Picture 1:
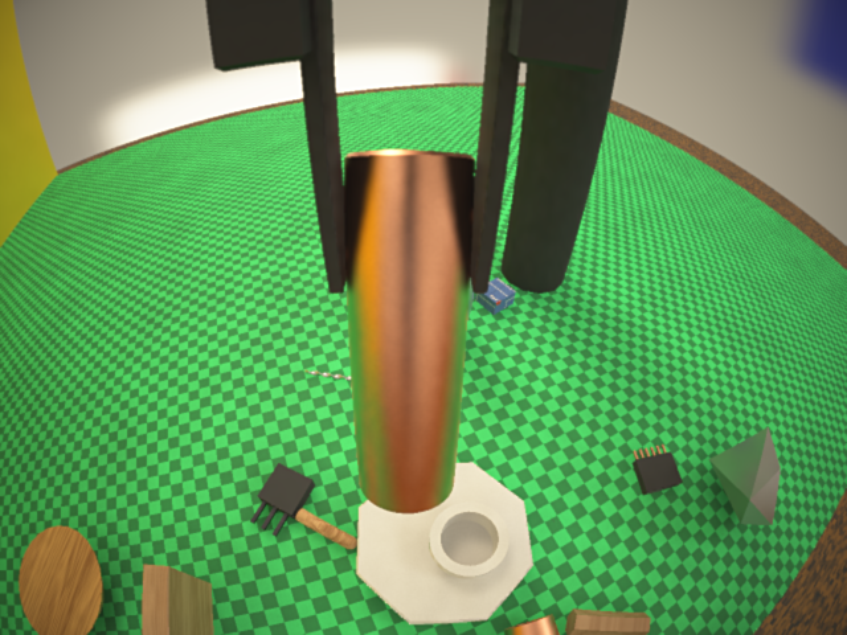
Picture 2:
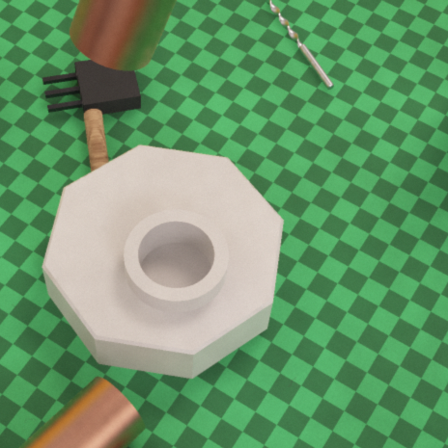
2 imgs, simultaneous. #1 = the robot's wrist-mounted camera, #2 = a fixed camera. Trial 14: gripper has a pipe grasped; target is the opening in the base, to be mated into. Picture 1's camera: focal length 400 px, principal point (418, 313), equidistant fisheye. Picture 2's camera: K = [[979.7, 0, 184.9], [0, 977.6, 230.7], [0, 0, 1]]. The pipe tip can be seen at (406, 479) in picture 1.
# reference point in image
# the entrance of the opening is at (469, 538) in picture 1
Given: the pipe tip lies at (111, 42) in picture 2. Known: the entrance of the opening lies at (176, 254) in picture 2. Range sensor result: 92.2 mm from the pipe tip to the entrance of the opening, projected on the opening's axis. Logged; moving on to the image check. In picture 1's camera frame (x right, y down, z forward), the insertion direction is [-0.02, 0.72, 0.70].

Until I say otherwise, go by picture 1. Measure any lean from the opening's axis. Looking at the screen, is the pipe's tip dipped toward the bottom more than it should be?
Yes
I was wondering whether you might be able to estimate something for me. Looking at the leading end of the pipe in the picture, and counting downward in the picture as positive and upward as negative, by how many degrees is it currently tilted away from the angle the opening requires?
+24°
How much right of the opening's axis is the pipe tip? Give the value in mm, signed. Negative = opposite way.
-30
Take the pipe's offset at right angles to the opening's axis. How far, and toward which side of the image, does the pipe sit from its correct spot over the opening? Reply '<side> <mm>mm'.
left 30mm
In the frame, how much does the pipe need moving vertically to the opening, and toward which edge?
5 mm, toward the top edge
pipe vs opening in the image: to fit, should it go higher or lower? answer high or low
high
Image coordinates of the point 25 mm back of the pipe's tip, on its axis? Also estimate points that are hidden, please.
(407, 404)
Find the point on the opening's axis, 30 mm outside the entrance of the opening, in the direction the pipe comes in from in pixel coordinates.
(479, 521)
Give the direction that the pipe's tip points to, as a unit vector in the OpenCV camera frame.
[-0.02, 0.94, 0.34]
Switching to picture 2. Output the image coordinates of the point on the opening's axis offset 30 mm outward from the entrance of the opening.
(177, 211)
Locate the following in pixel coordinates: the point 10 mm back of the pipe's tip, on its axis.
(121, 15)
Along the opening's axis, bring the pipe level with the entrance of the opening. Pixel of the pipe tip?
(122, 203)
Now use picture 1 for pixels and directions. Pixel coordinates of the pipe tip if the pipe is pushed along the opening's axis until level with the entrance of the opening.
(408, 548)
